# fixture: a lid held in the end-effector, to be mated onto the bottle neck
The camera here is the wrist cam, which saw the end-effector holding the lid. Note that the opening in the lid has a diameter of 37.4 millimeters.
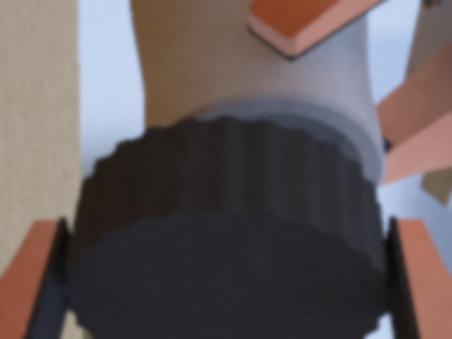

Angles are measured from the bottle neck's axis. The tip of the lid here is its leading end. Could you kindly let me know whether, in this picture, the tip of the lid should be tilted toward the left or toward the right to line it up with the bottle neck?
The tip should be tilted toward the left.

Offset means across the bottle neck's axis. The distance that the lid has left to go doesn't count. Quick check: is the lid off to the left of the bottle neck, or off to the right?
It's off to the left.

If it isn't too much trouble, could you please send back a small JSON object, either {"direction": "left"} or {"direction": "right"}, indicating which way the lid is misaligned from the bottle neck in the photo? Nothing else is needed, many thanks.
{"direction": "left"}

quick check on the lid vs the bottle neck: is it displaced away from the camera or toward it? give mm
toward the camera, 4.2 mm
